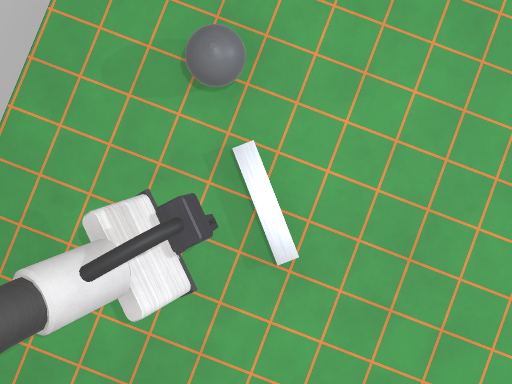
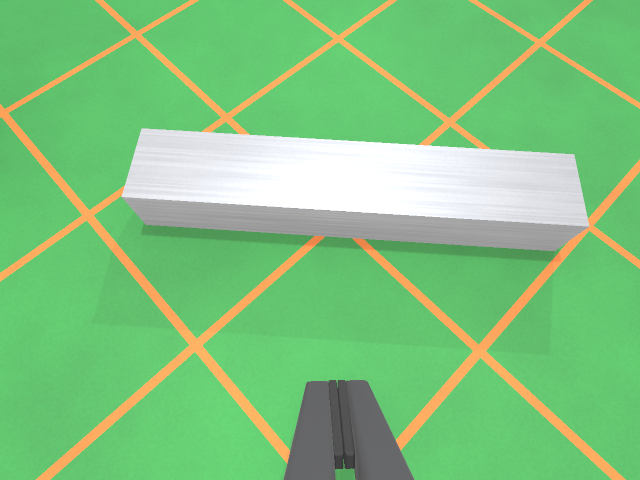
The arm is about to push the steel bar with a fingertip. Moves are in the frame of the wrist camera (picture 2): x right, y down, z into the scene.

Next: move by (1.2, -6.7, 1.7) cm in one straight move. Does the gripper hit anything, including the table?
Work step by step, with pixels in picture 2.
Path of the gripper's tip: (336, 386) to (374, 146)
Height above the table: 0.5 cm to 1.6 cm
After 4.5 cm, a finger hits the steel bar at (382, 220).
Answer: Yes
